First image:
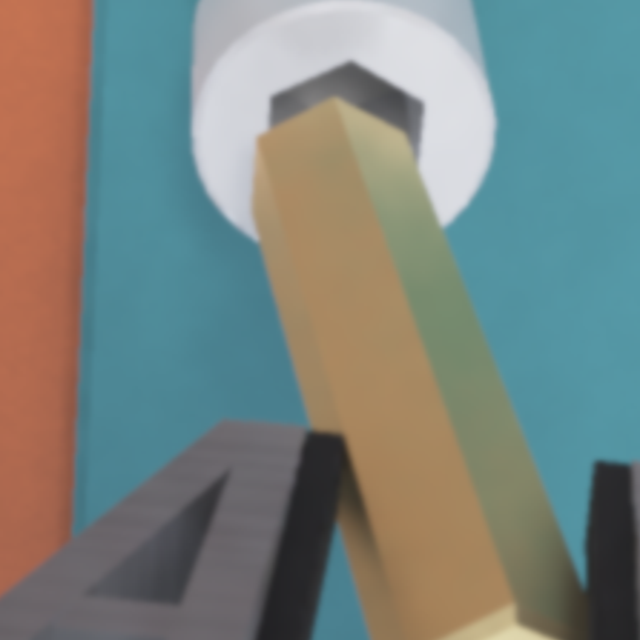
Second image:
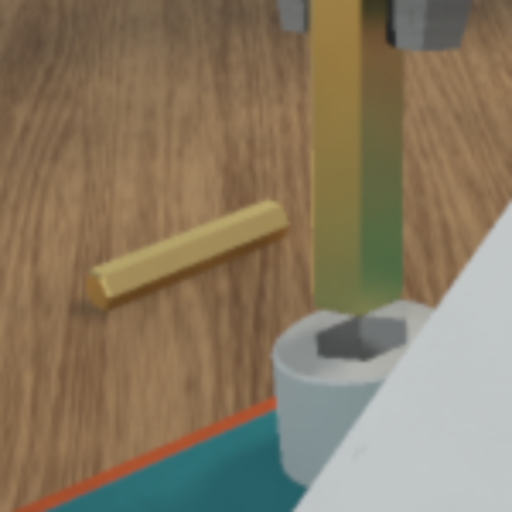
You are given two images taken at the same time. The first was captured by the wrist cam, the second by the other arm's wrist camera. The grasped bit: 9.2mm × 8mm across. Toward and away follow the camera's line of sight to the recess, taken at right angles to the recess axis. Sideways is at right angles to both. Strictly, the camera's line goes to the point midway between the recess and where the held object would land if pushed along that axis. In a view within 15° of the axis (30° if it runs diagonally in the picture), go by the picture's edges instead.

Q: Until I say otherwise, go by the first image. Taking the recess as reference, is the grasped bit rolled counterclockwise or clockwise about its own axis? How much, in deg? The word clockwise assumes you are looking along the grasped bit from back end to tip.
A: 0 degrees
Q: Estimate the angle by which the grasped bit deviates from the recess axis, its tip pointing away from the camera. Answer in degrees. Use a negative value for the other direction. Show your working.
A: Tip at [325, 166]
30 mm back along its center line: [443, 517]
If it were straight, that would be at [354, 514]
The difference has a component of 16.0 px away from the camera
At about 18.53 px/mm, that's 16.0 / 18.53 = 0.9 mm
Its back end leans asin(0.9 / 30) = 2° that way, so its tip points towards the camera
So: -2
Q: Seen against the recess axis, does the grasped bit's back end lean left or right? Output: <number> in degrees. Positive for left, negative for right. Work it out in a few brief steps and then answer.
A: Tip at [325, 166]
30 mm back along its center line: [443, 517]
If it were straight, that would be at [354, 514]
The difference has a component of 88.4 px right
At about 23.1 px/mm, that's 88.4 / 23.1 = 3.8 mm
Its back end leans asin(3.8 / 30) = 7° that way, so its tip points left
So: -7
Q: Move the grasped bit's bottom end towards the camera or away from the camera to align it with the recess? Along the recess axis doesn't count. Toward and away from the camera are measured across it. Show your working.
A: The first image: tip at [325, 166], recess at [344, 138]
The second image: tip at [356, 294], recess at [362, 337]
Let g be the gap along the axis, d the offset away from the first image's camera, and s the offset to the right in the first image
s ≈ -1.1 mm
In the first image it looks 1.4 mm out along the axis: 0.49 g + 0.87 d + 0.01 s = 1.4
In the second image it looks 4.2 mm out along the axis: 0.88 g - 0.3 d - 0.35 s = 4.2
Solving: g = 4.1 mm, d = -0.7 mm
So: away
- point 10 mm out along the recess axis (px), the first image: [353, 233]
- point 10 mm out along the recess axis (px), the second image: [355, 244]
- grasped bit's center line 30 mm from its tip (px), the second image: [356, 18]
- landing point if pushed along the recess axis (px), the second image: [359, 331]
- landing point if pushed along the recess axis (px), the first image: [322, 129]
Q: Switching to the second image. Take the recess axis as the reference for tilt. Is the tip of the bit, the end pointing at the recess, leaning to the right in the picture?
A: No
